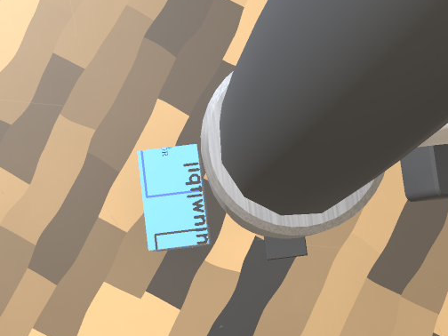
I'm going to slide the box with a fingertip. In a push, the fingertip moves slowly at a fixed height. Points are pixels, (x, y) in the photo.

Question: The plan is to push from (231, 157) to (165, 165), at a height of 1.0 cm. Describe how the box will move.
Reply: It slides, and turns counterclockwise by about 45° (seen from above).

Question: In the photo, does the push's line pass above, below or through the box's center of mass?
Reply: Above it

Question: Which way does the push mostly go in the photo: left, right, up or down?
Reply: left
